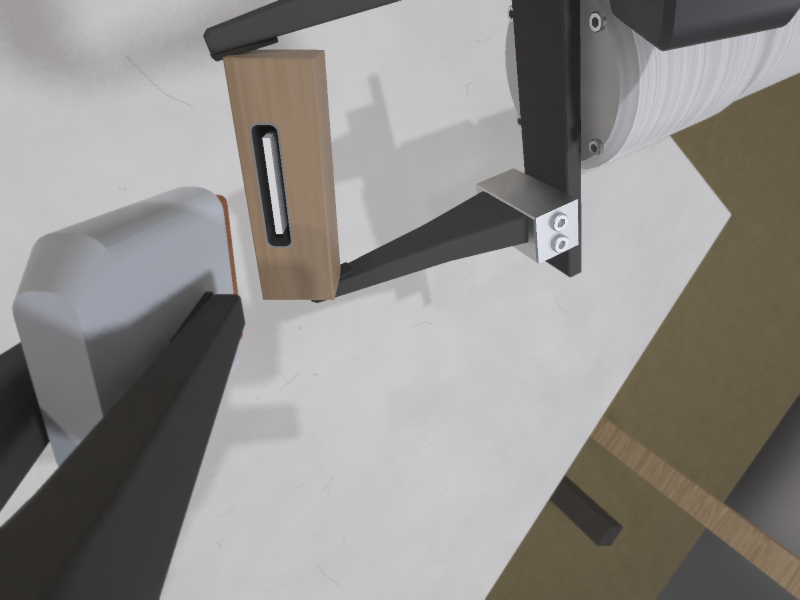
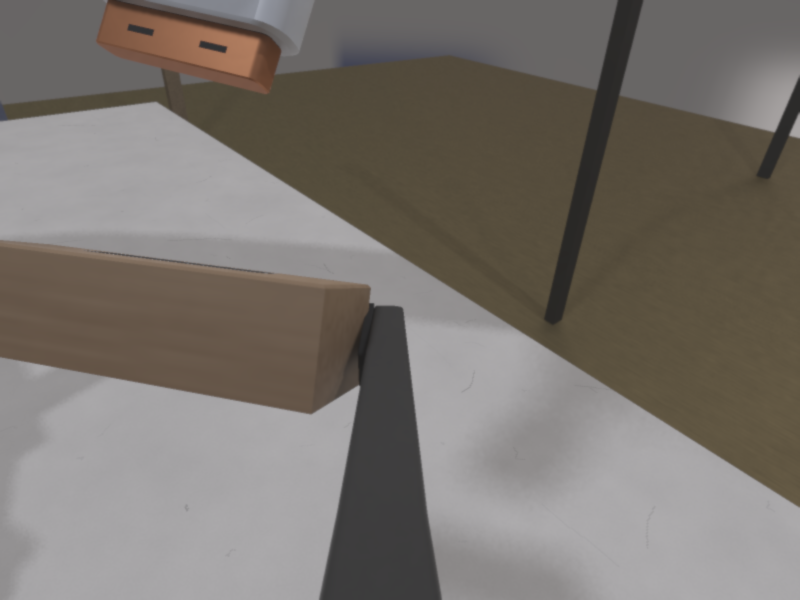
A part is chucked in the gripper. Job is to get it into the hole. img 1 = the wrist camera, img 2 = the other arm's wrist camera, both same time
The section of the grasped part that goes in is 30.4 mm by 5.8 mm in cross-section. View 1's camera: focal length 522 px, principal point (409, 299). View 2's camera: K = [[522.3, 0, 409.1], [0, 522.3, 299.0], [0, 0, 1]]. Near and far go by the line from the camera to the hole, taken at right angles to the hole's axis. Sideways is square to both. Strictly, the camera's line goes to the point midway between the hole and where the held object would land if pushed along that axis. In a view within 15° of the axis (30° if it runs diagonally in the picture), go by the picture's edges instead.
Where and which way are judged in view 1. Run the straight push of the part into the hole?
No. Swing the part's tail end 3° right and 10° toward the bottom of the picture, pivoting on its tip. Move the part 3.7 mm right and 5.7 mm toward the top of the picture. Then push it straight in.

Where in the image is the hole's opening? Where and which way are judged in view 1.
(272, 189)

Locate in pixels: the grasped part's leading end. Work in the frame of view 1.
(221, 270)

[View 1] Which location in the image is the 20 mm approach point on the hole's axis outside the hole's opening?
(250, 222)

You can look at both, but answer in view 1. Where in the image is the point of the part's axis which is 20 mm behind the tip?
(173, 309)

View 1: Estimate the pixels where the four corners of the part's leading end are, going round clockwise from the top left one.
(197, 193), (227, 194), (244, 340), (217, 339)

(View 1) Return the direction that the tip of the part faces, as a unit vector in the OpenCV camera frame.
[0.06, -0.37, 0.93]

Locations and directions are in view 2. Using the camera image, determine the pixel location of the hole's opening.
(179, 262)

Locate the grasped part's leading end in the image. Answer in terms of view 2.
(181, 68)

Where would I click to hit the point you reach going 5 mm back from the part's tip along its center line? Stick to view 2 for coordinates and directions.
(190, 38)

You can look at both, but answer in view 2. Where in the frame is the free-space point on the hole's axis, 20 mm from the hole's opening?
(192, 133)

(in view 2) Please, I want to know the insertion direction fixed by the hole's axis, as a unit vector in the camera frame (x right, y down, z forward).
[-0.12, 0.99, 0.05]

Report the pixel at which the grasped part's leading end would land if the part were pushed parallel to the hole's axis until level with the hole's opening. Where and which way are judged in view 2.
(163, 259)

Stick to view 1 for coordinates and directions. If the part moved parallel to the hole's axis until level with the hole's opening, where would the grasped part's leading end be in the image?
(260, 211)
